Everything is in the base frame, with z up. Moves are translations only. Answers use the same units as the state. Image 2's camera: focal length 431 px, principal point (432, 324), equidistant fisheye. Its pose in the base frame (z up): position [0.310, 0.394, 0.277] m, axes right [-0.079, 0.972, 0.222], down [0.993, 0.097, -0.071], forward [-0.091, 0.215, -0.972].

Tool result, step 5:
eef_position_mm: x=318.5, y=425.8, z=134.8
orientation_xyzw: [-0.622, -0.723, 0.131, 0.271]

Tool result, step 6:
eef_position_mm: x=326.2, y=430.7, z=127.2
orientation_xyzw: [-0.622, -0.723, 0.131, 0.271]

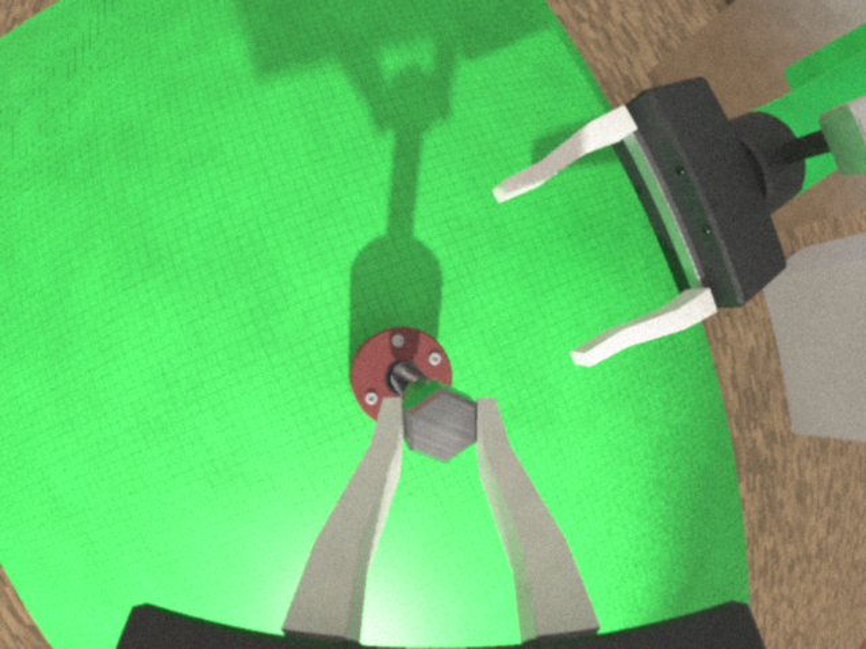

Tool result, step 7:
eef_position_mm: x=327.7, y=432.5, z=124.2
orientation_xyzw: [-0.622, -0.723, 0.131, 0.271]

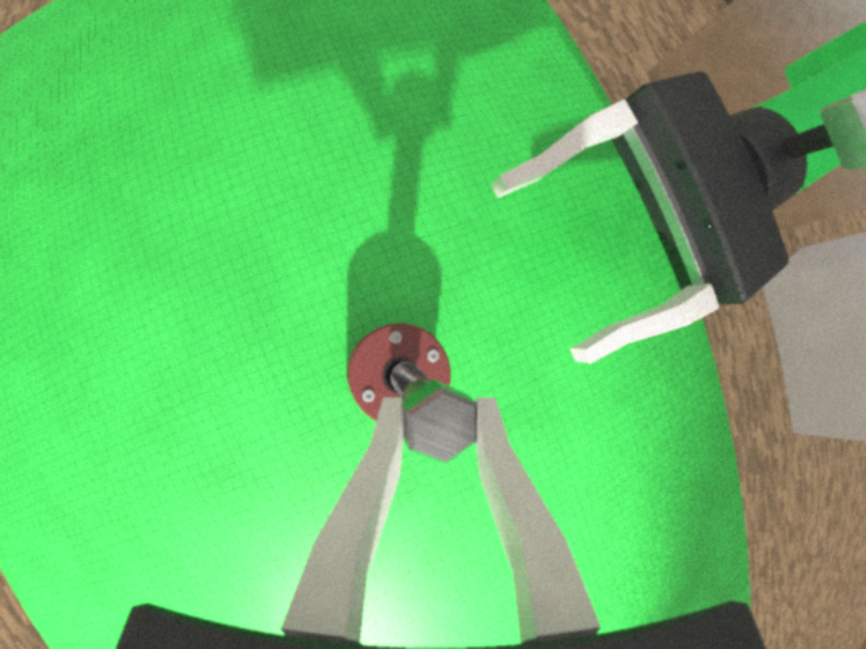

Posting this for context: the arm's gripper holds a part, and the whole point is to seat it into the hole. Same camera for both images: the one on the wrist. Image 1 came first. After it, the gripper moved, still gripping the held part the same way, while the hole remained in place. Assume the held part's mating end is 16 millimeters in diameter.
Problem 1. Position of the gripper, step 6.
x=326.2, y=430.7, z=127.2
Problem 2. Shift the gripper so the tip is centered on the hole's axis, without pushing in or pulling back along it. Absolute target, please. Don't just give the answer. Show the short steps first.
Now at x=327.7, y=432.5, z=124.2
Move by x=0.1, y=-1.4, z=0.0
x: 327.7 + 0.1 = 327.8
y: 432.5 - 1.4 = 431.1
z: 124.2 + 0.0 = 124.2
So: x=327.8, y=431.1, z=124.2
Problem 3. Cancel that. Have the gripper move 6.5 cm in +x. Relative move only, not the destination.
x=65.0, y=0.0, z=0.0
